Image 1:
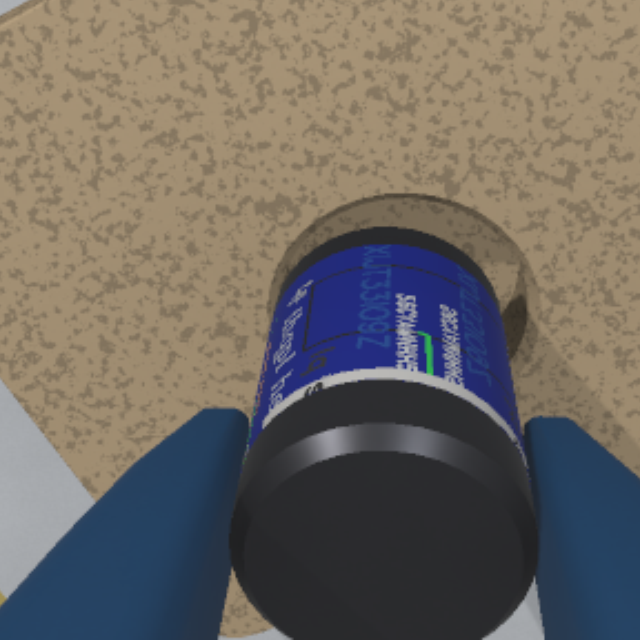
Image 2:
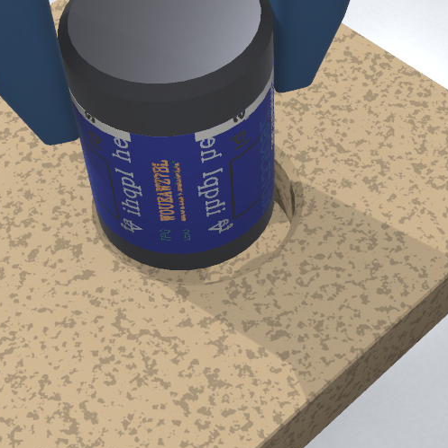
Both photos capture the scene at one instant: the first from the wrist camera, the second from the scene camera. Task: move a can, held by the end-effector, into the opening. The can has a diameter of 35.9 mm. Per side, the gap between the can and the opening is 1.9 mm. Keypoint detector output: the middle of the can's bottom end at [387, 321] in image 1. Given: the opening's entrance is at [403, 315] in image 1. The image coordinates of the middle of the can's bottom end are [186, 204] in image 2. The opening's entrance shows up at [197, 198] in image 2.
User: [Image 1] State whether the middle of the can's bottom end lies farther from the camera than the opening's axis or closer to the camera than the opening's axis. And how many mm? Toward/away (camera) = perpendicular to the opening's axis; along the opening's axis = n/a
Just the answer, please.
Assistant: farther, 0.9 mm

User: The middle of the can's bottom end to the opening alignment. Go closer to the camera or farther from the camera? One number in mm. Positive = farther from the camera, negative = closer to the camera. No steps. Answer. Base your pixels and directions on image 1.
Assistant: -0.9
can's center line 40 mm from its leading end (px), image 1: [384, 502]
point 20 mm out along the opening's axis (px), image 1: [404, 394]
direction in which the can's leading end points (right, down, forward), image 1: [0.03, -0.36, 0.93]
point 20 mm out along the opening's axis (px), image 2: [190, 131]
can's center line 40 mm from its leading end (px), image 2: [169, 58]
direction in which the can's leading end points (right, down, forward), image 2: [0.05, 0.57, 0.82]
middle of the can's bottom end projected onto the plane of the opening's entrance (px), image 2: [186, 204]
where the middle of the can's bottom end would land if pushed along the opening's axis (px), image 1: [387, 320]

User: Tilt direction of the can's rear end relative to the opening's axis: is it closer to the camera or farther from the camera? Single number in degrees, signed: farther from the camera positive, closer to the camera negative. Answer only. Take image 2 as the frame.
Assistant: 0
